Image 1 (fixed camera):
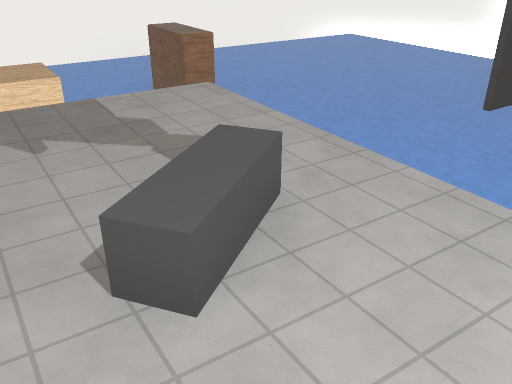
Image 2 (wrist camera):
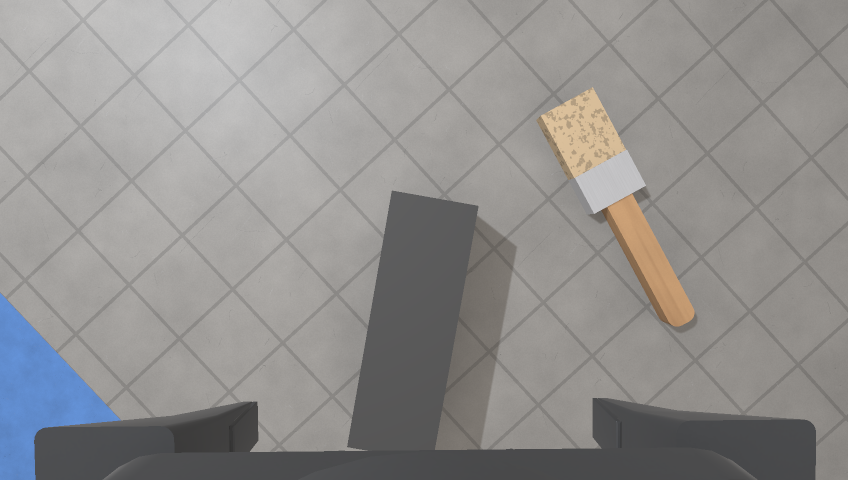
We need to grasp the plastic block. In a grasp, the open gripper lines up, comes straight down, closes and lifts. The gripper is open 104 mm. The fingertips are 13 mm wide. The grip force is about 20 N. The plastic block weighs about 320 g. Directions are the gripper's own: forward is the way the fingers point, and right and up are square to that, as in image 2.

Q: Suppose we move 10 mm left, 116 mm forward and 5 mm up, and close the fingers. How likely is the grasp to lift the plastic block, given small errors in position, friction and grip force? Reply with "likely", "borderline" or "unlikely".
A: likely

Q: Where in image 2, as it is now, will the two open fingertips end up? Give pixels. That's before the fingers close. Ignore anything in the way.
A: (315, 325) and (498, 323)

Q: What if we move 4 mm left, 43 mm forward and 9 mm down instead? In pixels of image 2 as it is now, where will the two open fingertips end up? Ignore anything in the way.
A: (286, 397) and (541, 394)

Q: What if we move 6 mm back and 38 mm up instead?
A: (249, 303) and (599, 300)
